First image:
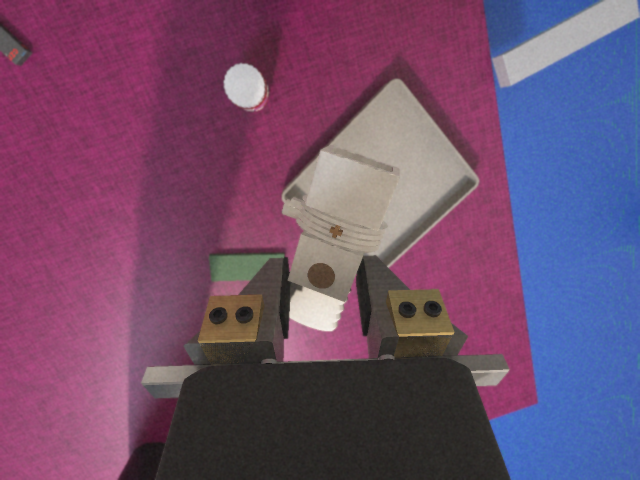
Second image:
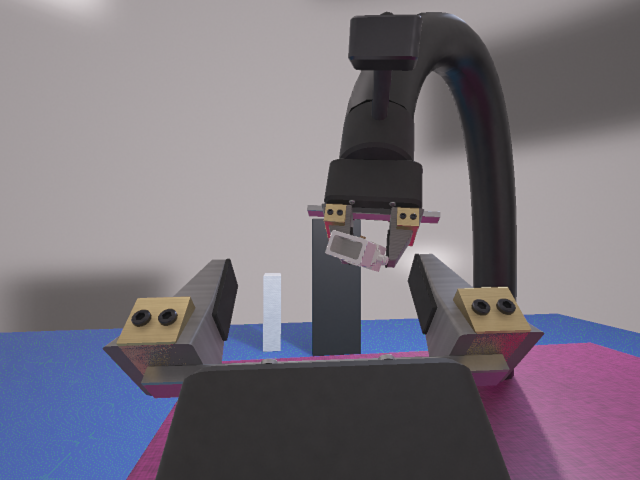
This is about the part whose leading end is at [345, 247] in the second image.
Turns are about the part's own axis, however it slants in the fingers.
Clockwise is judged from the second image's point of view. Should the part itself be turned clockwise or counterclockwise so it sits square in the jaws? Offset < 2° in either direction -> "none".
counterclockwise

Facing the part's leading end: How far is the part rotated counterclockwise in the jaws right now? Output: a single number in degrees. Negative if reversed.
-15
